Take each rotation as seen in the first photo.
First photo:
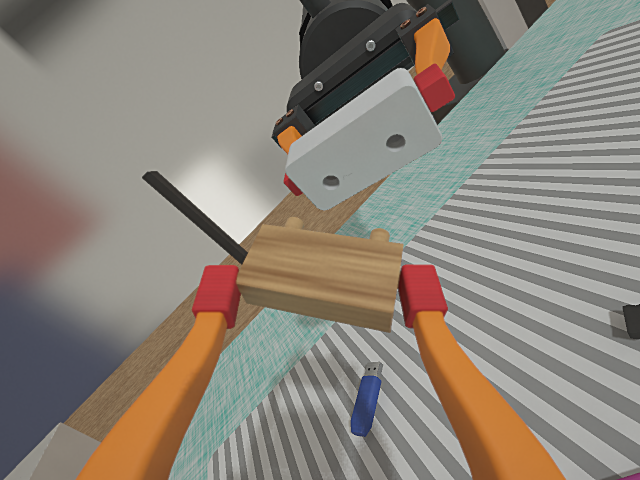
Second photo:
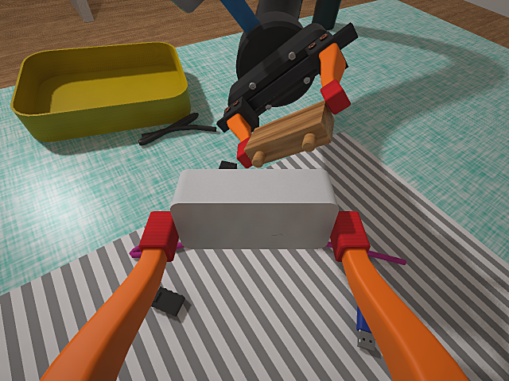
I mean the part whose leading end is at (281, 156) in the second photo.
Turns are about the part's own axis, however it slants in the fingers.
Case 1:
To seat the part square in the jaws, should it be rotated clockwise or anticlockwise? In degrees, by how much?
Clockwise, 6.0°
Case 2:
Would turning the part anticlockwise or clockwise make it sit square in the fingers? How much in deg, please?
Clockwise, 6.0°
